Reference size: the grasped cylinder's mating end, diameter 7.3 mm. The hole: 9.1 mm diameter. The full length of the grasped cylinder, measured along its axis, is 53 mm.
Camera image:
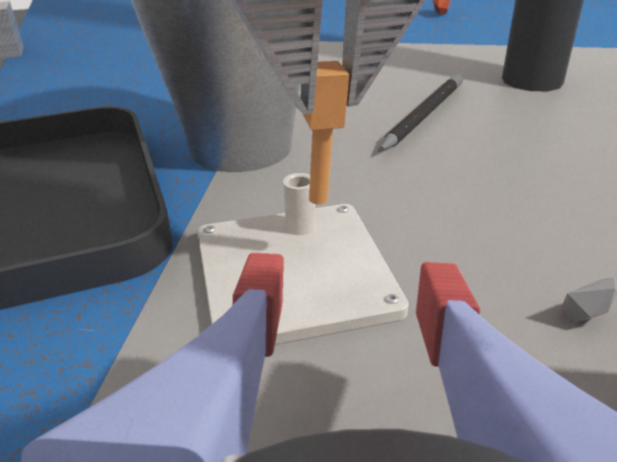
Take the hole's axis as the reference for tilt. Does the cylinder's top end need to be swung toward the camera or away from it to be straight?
The top end needs to be swung away from the camera.
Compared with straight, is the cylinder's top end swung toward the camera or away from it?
The top end is swung toward the camera.
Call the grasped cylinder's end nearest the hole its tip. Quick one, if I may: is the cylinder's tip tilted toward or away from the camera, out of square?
Away
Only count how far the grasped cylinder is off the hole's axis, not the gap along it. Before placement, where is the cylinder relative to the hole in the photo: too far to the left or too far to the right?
It's too far to the right.
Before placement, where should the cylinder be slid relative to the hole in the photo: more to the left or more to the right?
It should be slid more to the left.
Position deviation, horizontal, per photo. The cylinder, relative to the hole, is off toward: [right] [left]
Right
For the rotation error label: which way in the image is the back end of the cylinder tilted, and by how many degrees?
Right, 4°
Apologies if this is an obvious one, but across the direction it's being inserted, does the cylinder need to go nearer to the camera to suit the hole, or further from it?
further
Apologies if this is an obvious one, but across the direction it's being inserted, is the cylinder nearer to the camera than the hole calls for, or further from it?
nearer
